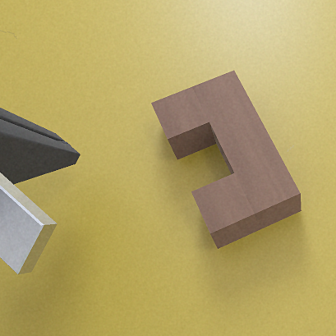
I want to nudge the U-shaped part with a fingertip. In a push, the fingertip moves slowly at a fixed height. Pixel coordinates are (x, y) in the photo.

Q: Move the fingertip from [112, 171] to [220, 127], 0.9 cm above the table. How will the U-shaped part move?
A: It slides, and turns clockwise by about 30° (seen from above).
